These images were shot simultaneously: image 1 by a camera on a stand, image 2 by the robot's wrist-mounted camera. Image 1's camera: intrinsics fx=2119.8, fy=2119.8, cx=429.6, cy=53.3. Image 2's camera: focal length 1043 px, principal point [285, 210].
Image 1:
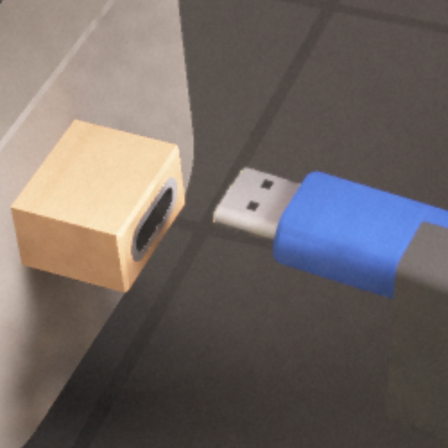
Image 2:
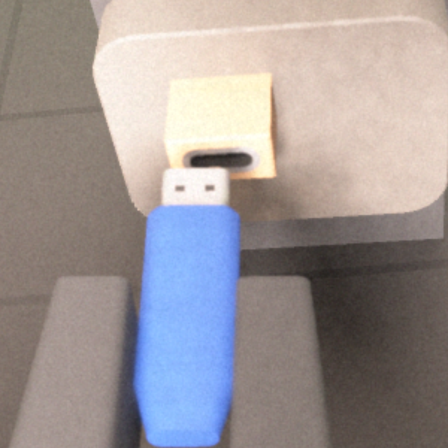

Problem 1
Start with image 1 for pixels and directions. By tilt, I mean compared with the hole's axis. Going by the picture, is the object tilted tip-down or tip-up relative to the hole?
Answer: tip-up
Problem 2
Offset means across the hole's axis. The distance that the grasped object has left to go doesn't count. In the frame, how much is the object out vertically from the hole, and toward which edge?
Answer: 4.3 mm, toward the top edge
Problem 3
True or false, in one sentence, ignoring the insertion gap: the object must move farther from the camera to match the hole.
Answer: True, it must move farther from the camera.
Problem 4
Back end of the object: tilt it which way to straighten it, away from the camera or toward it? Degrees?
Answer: Toward the camera, 4°
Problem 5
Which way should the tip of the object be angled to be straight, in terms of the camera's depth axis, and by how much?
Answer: Away from the camera, 4°
